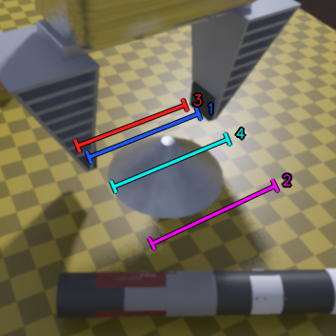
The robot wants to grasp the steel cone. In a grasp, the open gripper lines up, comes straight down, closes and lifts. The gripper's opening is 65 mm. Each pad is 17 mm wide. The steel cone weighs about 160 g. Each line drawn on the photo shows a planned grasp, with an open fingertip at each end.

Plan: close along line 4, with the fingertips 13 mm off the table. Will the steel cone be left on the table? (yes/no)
yes
